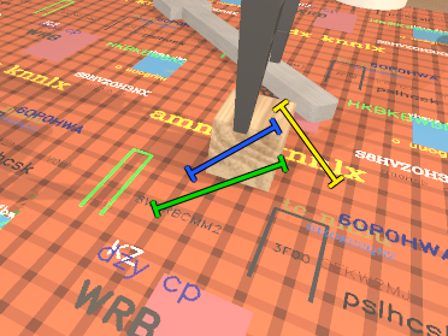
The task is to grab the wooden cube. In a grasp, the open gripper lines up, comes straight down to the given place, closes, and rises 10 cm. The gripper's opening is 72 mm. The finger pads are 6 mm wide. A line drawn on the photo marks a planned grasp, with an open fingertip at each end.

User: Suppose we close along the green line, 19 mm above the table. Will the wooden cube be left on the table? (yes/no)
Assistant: yes
